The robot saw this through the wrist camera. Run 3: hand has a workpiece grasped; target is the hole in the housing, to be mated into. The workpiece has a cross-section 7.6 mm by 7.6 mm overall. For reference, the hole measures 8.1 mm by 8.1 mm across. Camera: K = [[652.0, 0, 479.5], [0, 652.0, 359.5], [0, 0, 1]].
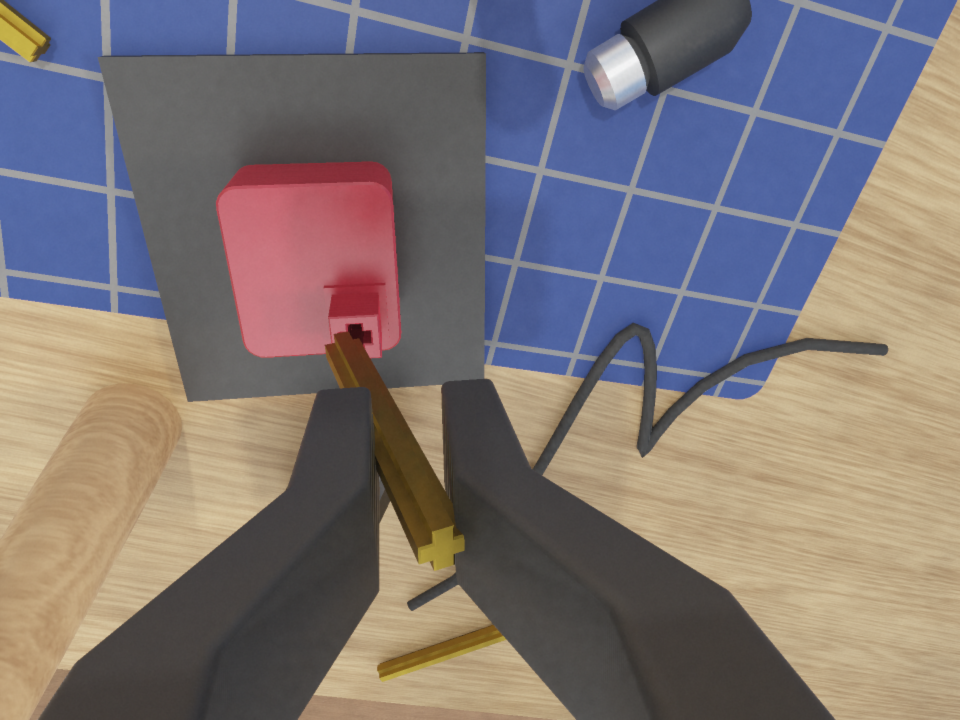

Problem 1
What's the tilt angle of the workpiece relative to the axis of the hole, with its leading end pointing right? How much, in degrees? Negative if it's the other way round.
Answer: -15

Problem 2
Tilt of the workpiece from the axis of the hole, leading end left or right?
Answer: left

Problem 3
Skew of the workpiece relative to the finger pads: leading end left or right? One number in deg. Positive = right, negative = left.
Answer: -15

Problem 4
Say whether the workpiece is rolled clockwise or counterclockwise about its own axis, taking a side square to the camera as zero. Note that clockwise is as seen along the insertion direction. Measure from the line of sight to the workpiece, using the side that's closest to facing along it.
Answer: clockwise

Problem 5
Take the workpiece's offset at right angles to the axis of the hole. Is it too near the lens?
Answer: Yes

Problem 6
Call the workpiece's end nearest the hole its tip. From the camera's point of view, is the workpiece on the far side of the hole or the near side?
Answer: The near side

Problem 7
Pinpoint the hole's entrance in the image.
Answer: [355, 338]

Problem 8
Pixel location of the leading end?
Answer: [342, 347]

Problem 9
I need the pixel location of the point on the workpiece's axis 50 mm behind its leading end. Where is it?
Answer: [411, 484]

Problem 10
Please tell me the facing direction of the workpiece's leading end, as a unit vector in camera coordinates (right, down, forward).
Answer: [-0.39, -0.45, 0.80]

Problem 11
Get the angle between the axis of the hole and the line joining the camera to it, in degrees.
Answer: 27 degrees

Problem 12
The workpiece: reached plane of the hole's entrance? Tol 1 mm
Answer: no

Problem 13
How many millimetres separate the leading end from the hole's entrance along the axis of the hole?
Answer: 24 mm

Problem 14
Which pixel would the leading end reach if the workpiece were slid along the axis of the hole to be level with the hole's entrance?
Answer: [347, 301]
